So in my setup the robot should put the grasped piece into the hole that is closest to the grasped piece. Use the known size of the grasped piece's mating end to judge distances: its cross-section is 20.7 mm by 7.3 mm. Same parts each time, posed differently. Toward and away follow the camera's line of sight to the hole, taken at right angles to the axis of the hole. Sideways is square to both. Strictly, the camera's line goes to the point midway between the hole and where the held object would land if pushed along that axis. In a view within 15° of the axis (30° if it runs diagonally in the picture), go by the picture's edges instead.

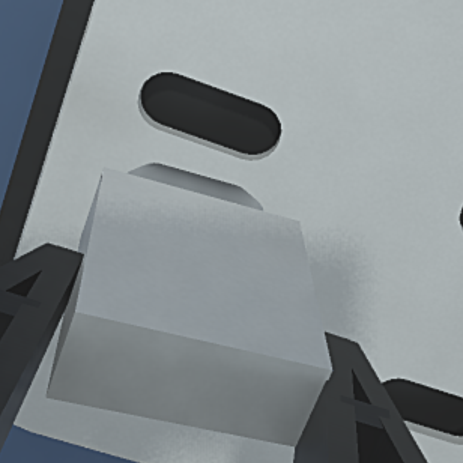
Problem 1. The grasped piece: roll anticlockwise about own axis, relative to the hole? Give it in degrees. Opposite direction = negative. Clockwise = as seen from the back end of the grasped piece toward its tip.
0
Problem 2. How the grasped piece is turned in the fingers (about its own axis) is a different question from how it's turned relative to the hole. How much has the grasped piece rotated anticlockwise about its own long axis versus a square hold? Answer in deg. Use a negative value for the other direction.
0
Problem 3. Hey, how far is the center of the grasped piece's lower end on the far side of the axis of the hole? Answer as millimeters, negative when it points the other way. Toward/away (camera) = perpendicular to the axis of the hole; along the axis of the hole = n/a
4.3

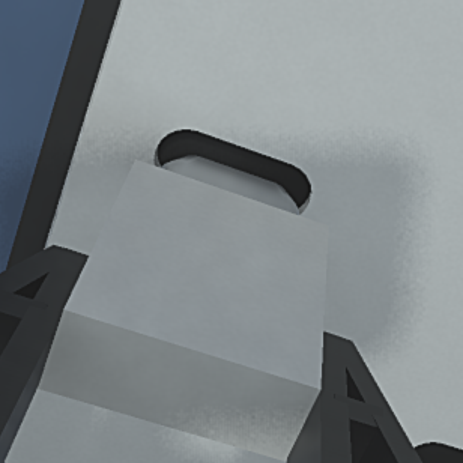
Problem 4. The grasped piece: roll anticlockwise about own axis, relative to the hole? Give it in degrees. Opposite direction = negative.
0
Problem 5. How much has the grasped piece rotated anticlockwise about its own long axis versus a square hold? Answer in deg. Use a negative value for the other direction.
0
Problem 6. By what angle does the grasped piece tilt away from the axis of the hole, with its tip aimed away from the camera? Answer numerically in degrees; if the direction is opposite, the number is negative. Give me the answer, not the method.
0
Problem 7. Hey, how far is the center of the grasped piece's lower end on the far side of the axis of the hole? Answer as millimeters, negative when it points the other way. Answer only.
0.0

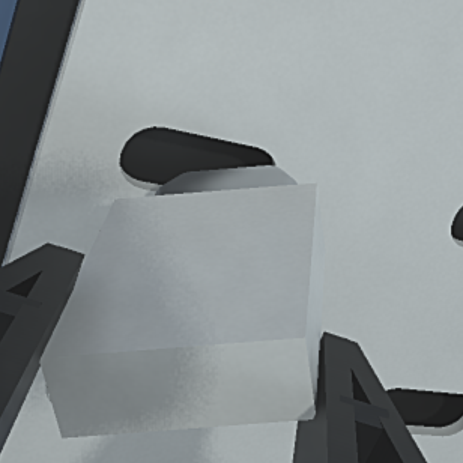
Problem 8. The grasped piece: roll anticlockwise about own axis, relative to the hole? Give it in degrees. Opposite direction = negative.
27
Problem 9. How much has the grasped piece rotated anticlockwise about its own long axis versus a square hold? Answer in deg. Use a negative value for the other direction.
27
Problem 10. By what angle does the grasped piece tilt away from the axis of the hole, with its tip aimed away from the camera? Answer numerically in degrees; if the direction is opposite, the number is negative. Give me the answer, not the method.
7
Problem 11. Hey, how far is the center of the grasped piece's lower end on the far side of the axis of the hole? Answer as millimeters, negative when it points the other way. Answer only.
1.7

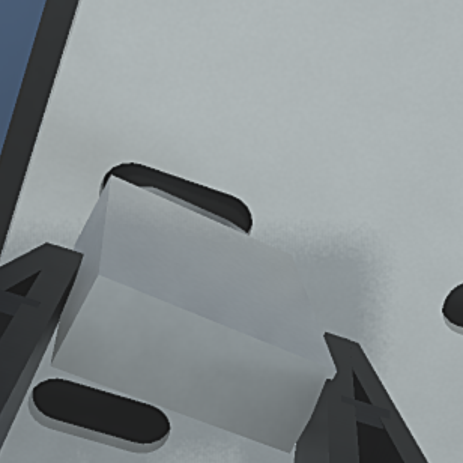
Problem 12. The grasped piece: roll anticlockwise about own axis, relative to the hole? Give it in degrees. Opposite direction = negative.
-8
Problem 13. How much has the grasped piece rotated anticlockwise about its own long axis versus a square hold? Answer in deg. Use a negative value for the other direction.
-8
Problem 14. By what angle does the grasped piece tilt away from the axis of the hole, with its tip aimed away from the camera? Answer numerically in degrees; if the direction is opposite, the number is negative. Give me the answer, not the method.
9
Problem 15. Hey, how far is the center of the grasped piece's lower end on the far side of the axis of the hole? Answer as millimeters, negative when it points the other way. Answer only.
-1.8

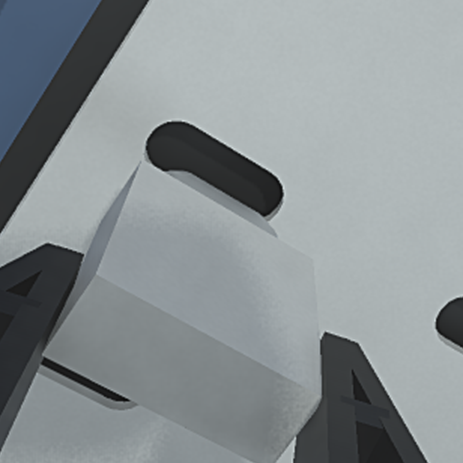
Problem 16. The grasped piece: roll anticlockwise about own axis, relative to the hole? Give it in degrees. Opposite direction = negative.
0
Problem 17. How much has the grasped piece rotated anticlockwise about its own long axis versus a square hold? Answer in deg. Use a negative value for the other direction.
-13
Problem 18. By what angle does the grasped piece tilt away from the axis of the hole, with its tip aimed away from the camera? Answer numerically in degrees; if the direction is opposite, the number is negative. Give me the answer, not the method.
0
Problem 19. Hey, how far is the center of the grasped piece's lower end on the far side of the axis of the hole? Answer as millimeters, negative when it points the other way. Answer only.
0.5

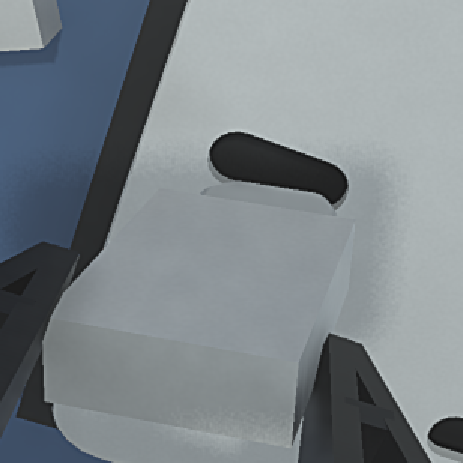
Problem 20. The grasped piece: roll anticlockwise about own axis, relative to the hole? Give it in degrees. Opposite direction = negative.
17
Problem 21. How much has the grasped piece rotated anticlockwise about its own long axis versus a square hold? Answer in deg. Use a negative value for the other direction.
17
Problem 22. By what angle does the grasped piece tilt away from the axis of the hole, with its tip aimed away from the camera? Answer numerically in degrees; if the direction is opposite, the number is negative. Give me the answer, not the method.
3
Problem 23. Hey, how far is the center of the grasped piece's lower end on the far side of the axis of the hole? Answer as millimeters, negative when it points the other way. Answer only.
-3.9

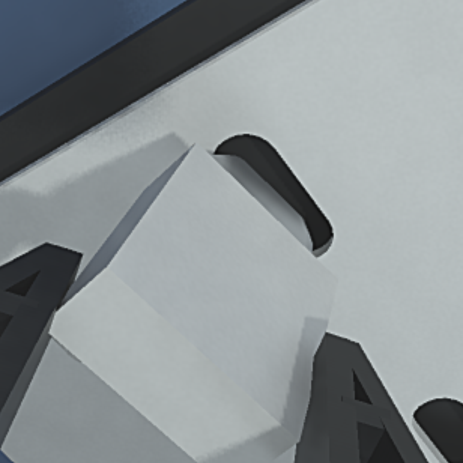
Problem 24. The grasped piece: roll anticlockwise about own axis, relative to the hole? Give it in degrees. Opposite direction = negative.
12
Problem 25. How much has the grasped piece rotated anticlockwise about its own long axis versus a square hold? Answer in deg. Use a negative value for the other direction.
-24
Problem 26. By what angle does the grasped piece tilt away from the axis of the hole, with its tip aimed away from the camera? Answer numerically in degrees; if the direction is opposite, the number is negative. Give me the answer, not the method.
4
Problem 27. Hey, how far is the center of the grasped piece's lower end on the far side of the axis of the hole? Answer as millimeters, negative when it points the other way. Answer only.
-0.8

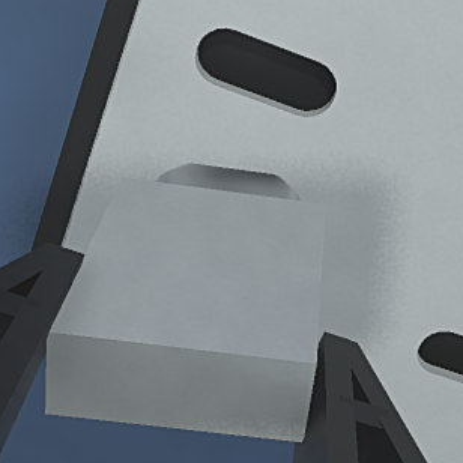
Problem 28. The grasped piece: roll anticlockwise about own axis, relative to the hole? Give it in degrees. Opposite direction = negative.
13
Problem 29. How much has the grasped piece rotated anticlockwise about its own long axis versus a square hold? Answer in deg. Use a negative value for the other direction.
13
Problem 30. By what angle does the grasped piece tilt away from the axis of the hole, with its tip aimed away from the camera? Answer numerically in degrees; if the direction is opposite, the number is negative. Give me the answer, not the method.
0
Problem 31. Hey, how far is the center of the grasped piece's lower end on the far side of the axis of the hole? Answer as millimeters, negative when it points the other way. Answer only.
9.1
